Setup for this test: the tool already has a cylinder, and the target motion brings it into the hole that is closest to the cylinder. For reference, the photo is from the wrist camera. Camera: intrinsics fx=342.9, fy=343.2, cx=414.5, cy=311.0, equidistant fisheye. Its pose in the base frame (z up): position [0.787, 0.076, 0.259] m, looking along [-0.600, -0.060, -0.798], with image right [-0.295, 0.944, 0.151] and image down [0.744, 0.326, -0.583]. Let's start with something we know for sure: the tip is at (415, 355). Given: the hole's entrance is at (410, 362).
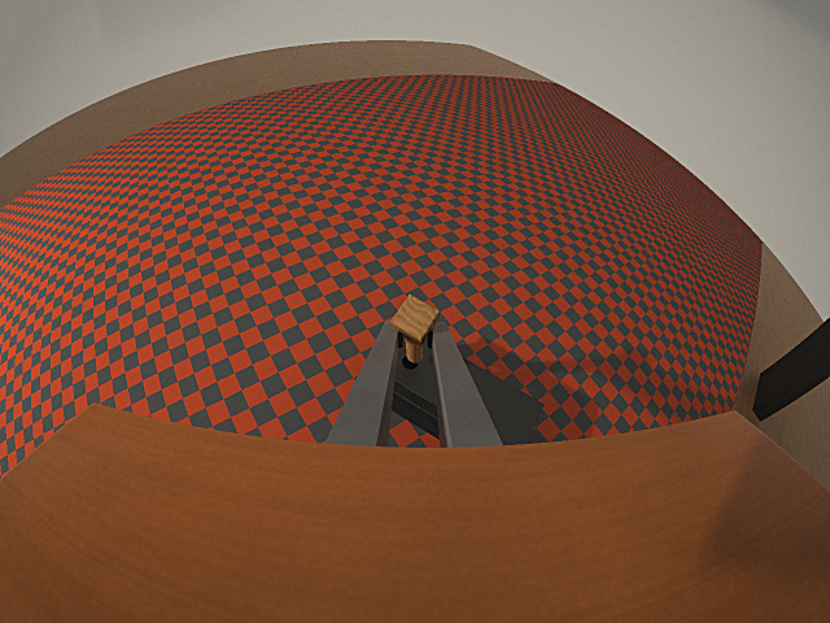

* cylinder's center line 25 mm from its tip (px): (415, 343)
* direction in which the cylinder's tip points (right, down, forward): [0.00, 0.36, 0.93]
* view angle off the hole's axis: 29 degrees
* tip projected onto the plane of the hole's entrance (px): (413, 361)
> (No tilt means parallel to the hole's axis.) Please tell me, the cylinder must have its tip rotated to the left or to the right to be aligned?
To the left.
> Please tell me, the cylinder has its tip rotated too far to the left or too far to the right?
Too far to the right.
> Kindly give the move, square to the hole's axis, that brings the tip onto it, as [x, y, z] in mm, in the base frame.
[1.4, -1.5, 0.0]
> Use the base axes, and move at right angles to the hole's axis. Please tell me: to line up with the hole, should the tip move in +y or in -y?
-y
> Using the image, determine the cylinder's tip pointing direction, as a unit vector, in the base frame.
[-0.29, 0.06, -0.95]
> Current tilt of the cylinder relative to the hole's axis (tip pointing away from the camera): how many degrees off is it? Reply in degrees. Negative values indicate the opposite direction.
+17
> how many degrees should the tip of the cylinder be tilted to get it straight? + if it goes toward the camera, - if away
+17°
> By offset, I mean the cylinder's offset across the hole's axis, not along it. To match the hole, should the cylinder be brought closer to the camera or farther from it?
Closer
